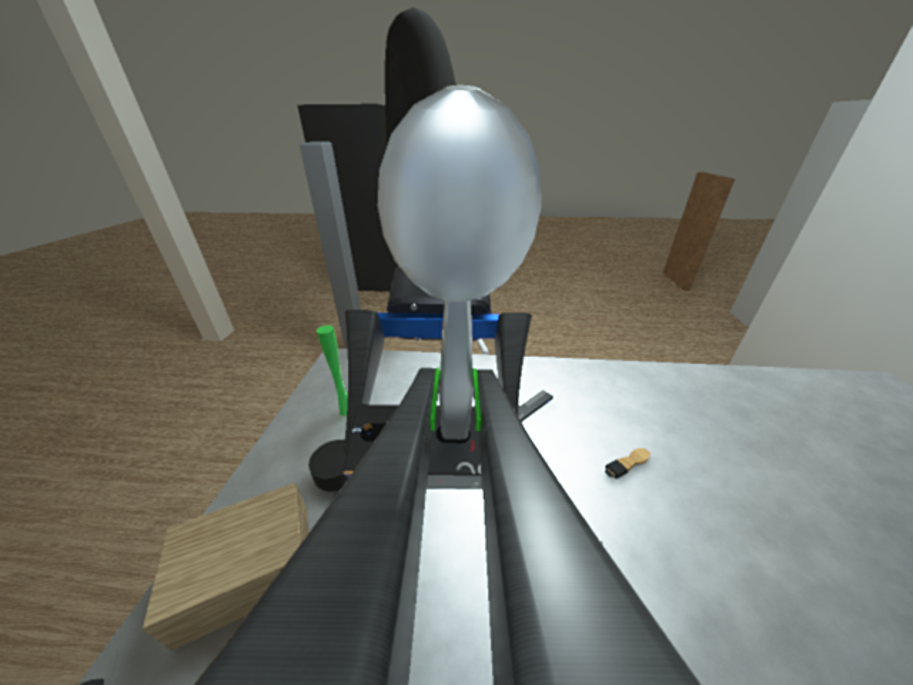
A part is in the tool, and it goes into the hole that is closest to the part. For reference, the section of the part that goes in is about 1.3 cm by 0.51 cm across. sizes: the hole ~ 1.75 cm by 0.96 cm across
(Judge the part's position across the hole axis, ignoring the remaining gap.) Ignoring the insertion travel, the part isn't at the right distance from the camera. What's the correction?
Move it farther from the camera.
